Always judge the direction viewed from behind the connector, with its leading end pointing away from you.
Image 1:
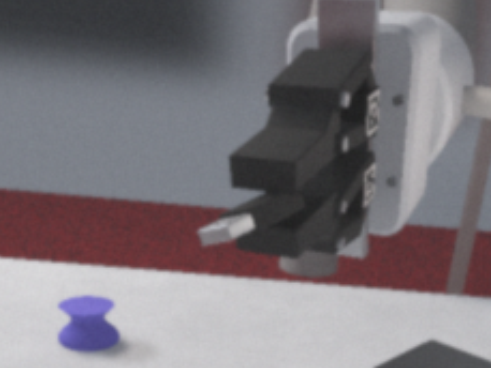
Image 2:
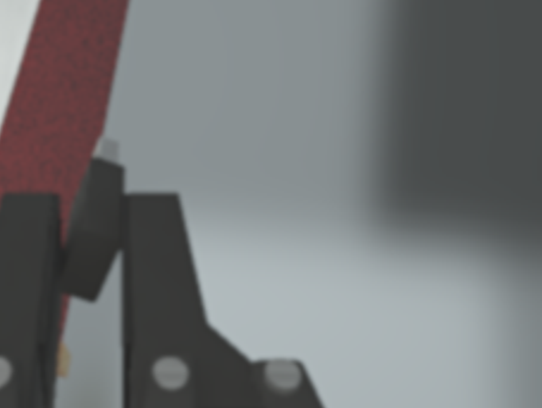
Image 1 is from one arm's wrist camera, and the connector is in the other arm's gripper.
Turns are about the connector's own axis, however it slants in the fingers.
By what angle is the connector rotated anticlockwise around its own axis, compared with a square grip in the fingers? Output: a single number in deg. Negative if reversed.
-20.1
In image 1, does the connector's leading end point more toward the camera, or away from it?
toward
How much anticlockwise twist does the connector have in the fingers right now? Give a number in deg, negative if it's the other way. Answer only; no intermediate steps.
-20.1
